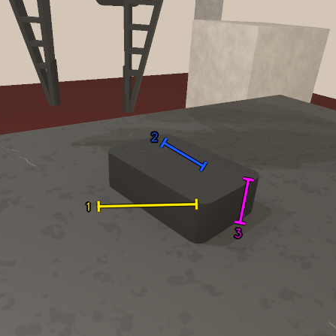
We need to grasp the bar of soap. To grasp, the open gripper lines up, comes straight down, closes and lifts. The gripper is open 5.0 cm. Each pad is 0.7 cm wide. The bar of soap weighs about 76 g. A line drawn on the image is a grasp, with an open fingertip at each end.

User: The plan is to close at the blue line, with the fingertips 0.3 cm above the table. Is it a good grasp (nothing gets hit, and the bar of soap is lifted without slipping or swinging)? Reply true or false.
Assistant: false
